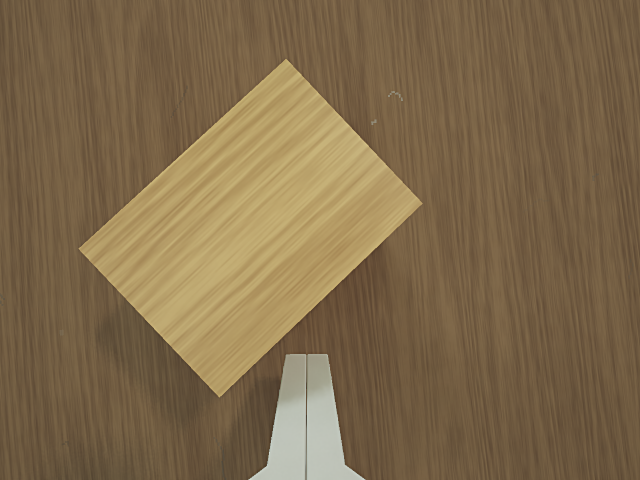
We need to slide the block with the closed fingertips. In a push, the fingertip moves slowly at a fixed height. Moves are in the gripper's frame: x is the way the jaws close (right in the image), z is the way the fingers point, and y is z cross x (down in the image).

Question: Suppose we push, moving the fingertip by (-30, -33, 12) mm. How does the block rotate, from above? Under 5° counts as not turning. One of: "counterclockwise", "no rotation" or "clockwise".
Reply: clockwise

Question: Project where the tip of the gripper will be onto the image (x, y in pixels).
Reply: (218, 263)

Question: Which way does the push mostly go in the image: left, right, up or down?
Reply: up

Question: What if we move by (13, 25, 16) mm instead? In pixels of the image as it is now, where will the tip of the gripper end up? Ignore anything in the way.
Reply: (340, 396)

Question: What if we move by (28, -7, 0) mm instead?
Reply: (390, 352)

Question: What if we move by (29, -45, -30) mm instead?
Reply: (432, 285)
